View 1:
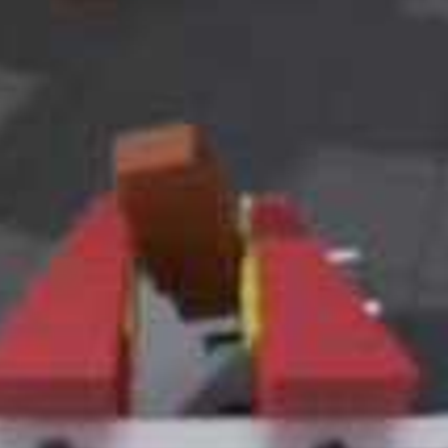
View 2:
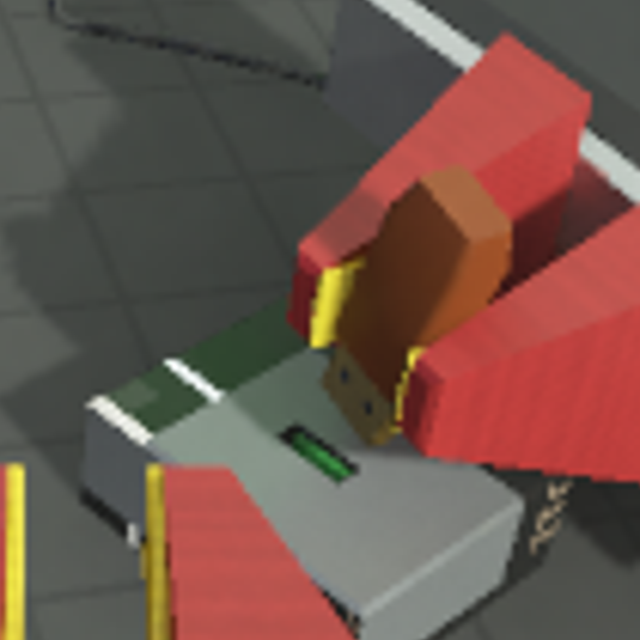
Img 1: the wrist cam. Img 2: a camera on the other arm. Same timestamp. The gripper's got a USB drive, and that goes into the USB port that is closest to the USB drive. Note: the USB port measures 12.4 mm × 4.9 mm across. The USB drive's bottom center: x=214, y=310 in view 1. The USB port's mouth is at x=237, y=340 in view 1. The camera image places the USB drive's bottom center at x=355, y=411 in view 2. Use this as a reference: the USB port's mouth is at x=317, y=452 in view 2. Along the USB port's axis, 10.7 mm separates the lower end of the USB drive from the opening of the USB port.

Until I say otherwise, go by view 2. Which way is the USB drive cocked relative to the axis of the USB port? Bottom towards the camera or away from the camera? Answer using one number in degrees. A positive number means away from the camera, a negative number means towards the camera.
7.7
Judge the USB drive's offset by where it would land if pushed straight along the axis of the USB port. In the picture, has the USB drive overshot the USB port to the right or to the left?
It has overshot to the right.
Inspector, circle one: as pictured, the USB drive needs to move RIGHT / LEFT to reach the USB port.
Left
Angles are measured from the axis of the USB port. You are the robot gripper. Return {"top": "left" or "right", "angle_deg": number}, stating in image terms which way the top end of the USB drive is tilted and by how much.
{"top": "right", "angle_deg": 11.2}
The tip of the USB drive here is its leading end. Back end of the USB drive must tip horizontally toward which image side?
Left
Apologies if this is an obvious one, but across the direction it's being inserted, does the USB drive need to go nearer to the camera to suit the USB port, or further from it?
further
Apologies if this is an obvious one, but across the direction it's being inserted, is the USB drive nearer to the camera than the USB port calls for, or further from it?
nearer
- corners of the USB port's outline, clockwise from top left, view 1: x=201, y=334, x=267, y=325, x=273, y=346, x=206, y=356
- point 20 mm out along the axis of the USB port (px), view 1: x=242, y=271
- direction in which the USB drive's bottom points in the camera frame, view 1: [0.23, 0.59, 0.77]
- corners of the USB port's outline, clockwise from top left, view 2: x=274, y=436, x=297, y=422, x=361, y=469, x=338, y=484
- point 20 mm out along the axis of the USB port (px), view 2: x=339, y=343
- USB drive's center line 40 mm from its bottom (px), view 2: x=462, y=212
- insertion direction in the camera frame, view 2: [-0.06, 0.68, 0.73]
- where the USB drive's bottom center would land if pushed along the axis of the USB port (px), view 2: x=343, y=469
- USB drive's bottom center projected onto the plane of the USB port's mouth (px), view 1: x=213, y=345
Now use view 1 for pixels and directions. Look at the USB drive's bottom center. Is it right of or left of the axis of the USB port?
left
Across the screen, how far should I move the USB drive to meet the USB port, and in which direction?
4 mm to the right
